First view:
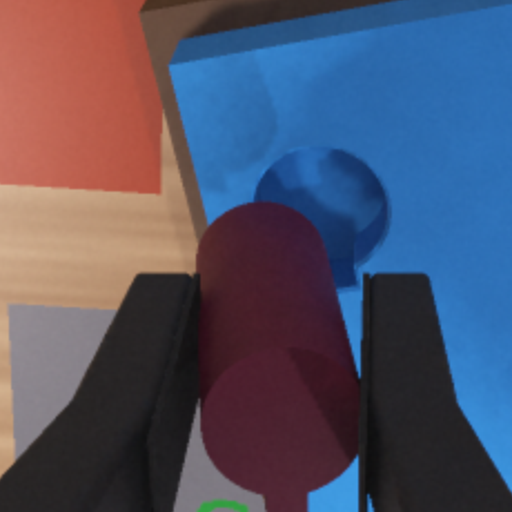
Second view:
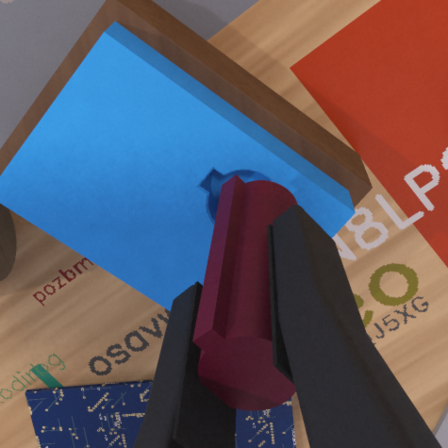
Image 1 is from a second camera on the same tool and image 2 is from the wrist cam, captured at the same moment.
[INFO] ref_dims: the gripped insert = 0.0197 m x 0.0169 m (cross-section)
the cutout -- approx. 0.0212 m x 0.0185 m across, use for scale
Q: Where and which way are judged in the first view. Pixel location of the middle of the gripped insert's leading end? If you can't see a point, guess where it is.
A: [261, 263]
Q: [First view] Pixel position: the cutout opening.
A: [319, 212]
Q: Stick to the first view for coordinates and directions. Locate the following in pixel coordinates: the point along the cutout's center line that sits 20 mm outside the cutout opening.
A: [313, 272]
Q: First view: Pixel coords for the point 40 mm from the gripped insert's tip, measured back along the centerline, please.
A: [281, 400]
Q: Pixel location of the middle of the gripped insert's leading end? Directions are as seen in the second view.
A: [262, 211]
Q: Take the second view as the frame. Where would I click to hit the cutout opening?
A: [244, 204]
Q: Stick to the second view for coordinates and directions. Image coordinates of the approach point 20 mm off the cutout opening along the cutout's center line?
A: [243, 247]
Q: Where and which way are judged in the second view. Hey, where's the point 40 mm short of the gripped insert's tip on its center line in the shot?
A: [251, 349]
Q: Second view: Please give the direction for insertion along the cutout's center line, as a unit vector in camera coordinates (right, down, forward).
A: [0.00, -0.30, 0.95]
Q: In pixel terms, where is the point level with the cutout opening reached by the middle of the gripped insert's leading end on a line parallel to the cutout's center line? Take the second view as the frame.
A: [261, 183]
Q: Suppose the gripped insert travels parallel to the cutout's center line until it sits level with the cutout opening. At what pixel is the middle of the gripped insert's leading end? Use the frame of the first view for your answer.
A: [269, 222]
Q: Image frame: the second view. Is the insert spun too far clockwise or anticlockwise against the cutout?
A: clockwise
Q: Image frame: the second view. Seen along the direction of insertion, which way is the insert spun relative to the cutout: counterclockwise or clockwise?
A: It's spun clockwise.
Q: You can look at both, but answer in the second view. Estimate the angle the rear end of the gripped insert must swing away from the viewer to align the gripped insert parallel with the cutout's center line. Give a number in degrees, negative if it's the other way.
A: -7
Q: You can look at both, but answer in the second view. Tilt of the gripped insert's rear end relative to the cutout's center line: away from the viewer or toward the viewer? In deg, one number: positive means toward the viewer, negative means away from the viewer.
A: -7
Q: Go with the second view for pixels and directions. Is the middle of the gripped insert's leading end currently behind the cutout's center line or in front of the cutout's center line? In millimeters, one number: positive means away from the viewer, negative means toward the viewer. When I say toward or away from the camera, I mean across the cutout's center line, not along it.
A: -5.8
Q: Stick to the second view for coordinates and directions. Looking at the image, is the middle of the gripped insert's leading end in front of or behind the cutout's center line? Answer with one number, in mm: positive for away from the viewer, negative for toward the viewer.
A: -5.8
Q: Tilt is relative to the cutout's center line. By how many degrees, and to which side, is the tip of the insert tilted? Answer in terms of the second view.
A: 3° to the right
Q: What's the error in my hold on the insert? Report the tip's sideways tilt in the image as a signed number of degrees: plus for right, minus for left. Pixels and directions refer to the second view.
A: 3°
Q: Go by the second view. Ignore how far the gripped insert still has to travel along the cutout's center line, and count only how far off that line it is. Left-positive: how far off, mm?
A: -4.2 mm
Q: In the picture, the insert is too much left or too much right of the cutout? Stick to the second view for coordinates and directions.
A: Too much right
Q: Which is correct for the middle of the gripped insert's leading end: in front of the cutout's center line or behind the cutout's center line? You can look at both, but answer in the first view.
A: Behind
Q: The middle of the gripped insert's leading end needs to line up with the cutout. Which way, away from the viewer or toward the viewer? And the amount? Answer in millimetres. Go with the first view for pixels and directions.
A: Toward, 2.5 mm
